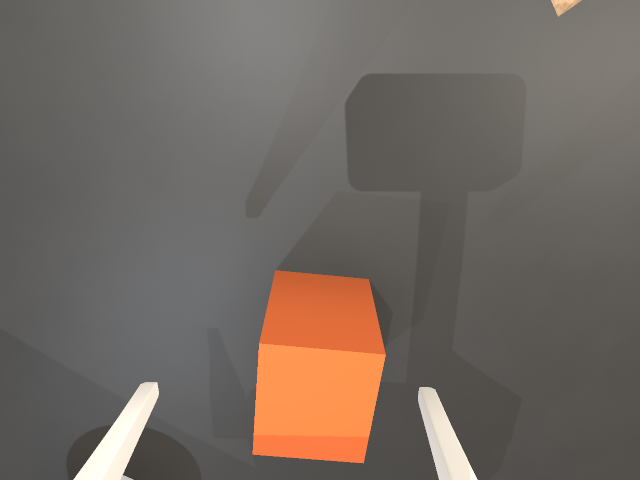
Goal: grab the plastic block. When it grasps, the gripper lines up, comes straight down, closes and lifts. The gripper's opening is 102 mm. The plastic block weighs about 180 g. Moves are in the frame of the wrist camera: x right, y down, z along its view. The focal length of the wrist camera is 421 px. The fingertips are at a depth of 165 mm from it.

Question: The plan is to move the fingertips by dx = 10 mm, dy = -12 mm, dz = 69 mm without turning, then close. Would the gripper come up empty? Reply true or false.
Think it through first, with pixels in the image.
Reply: Open fingertips: (224, 323) and (407, 326)
Their height above the table: 4 mm
Way in: clear.
The fingers overlap it by 60 mm from their tips.
Width at the pads: 51 mm
Once gripped, the pads press on it about 5° from head-on.
Weight: about 180 g
Center of mass: (315, 358), 1 mm horizontally from the middle of where it's gripped
The pads can hold that.
Answer: false

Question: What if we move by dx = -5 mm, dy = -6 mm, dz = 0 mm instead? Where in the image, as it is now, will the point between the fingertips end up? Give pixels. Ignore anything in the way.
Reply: (275, 375)

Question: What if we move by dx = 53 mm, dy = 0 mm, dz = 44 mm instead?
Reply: (401, 358)

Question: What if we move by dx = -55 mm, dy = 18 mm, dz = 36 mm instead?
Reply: (179, 400)

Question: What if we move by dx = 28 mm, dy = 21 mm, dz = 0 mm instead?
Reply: (359, 445)
